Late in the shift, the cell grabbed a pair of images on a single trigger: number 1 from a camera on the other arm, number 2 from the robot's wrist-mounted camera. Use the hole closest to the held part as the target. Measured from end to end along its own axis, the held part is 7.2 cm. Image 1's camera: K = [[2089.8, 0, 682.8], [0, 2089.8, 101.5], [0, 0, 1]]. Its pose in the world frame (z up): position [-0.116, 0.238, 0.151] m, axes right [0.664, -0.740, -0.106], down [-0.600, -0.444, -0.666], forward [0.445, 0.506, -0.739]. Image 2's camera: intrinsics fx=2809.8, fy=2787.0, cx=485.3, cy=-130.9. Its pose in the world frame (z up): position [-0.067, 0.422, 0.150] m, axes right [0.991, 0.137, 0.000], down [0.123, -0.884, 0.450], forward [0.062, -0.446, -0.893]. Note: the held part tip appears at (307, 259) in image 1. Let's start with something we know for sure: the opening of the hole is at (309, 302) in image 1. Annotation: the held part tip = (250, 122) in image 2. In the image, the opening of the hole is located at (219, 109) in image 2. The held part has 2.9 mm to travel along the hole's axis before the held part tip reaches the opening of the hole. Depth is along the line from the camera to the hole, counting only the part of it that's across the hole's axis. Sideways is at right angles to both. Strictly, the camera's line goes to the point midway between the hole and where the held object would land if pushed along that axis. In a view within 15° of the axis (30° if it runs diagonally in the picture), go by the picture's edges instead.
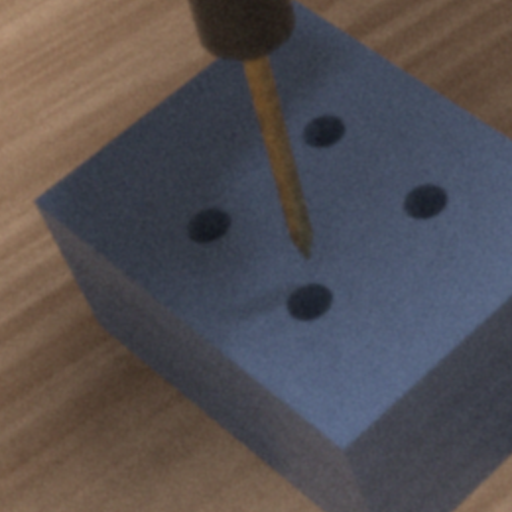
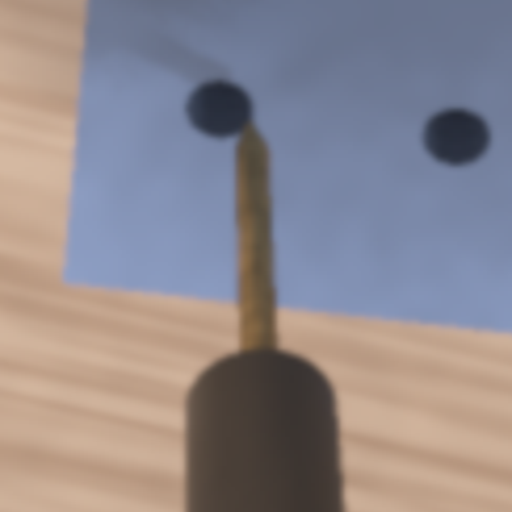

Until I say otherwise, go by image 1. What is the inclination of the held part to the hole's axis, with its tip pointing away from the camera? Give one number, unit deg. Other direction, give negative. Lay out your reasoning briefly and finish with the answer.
If it were straight, the held part would be seen about 41° from end-on
It's seen about 44° from end-on
Its back end leans 44 - 41 = 3° away from the camera, so its tip points towards the camera
So: -3
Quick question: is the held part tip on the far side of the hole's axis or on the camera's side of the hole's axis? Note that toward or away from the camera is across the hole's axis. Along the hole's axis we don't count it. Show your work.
Image 1: tip at (307, 259), hole at (309, 302)
Image 2: tip at (250, 122), hole at (219, 109)
Let g be the gap along the axis, d the offset away from image 1's camera, and s the offset to the right in image 1
s ≈ 1.1 mm
In image 1 it looks 3.3 mm out along the axis: 0.64 g + 0.77 d = 3.3
In image 2 it looks 0.4 mm out along the axis: 0.53 g - 0.78 d + 0.32 s = 0.4
Solving: g = 2.9 mm, d = 1.9 mm
So: far side
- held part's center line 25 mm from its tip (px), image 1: (247, 28)
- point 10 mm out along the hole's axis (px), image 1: (278, 225)
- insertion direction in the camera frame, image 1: [0.11, 0.67, 0.74]
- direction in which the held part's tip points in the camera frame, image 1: [0.05, 0.72, 0.69]
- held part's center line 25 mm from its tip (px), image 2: (261, 408)
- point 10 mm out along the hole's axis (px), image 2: (203, 210)
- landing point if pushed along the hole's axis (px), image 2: (254, 94)
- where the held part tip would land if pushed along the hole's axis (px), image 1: (316, 280)
